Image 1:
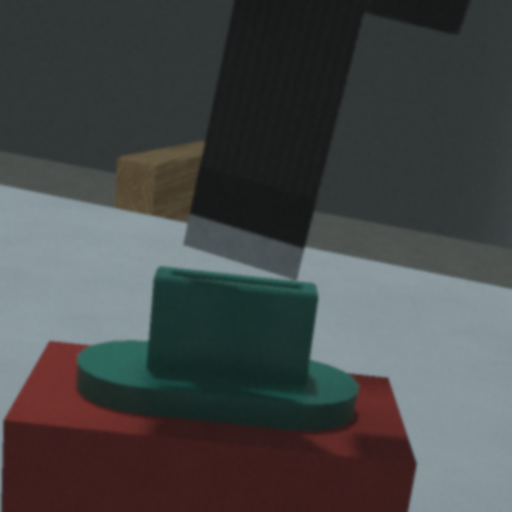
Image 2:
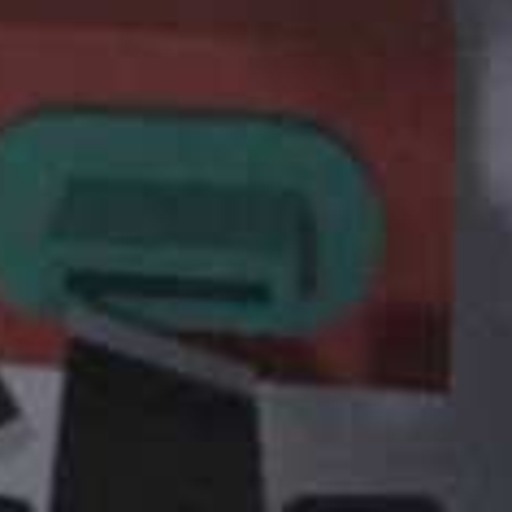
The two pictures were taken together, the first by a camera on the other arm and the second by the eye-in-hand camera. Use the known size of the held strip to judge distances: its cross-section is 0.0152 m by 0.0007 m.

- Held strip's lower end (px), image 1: x=239, y=262
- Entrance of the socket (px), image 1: x=237, y=279
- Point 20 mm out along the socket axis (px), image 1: x=255, y=117
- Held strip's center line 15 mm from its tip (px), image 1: x=267, y=140
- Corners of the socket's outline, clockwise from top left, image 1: x=173, y=270, x=300, y=285, x=301, y=288, x=172, y=274
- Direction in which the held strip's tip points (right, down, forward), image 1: [-0.22, 0.90, 0.37]
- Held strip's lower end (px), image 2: x=162, y=341
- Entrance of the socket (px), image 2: x=167, y=289
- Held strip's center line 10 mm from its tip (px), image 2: x=161, y=418
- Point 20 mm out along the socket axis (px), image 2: x=132, y=443
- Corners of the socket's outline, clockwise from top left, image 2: x=66, y=272, x=269, y=284, x=268, y=307, x=66, y=294
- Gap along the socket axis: 2.9 mm
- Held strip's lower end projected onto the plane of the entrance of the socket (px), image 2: x=167, y=321
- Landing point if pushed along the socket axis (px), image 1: x=236, y=284
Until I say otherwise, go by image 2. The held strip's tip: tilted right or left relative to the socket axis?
Left
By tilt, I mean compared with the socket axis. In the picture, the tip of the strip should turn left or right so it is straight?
right
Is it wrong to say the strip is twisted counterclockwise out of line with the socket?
Yes
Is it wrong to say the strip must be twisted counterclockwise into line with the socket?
No
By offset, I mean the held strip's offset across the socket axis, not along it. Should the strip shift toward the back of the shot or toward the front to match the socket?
Toward the front
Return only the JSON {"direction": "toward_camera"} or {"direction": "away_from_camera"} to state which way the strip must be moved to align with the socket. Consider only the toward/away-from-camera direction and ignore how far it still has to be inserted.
{"direction": "toward_camera"}
